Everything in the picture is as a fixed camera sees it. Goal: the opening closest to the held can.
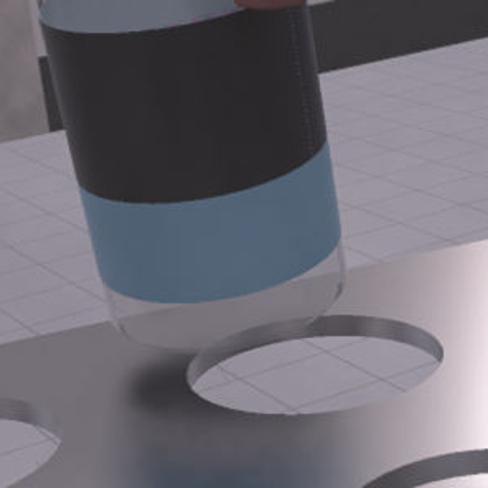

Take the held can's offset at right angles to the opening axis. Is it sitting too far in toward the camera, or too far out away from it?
Too far out away from it
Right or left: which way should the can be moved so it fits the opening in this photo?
right
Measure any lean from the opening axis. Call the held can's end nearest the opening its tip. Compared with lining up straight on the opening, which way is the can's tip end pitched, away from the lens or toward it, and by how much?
Away from the lens, 6.1°
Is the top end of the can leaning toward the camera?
Yes
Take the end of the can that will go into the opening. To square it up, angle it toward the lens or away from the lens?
Toward the lens
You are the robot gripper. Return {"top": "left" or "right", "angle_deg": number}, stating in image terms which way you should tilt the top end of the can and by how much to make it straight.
{"top": "right", "angle_deg": 3.6}
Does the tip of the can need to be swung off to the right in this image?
No.
